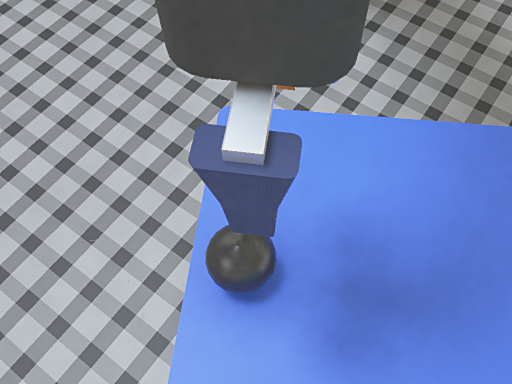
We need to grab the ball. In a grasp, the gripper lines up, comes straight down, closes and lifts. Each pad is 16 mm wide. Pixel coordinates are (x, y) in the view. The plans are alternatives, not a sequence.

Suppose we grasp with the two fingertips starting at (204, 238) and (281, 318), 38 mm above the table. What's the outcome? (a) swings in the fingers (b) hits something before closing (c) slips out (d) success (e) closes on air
c

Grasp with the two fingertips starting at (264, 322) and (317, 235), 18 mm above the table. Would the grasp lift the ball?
No.

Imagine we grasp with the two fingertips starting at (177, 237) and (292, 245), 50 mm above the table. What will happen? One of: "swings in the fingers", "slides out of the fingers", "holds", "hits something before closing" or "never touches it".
never touches it
